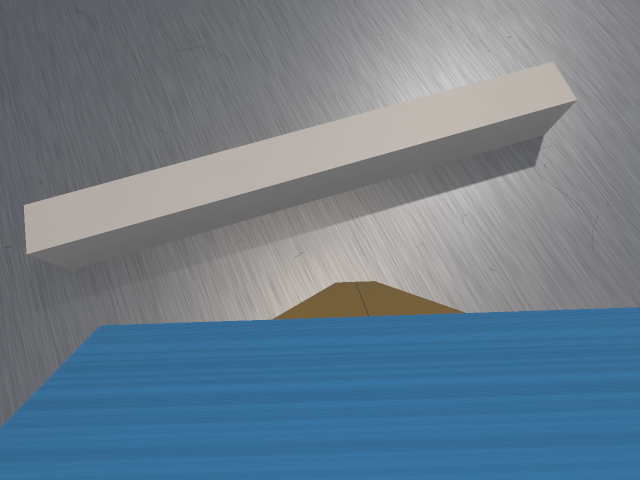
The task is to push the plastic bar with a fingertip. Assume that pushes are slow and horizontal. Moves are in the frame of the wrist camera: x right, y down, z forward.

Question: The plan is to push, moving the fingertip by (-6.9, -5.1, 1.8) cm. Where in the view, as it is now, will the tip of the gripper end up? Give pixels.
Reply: (176, 161)

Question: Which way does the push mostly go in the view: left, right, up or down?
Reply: left

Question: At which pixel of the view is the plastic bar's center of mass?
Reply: (310, 166)

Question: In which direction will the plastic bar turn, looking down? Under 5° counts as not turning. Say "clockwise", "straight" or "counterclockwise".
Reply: clockwise

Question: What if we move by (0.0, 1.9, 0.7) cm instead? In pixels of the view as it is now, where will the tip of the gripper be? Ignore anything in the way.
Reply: (353, 344)
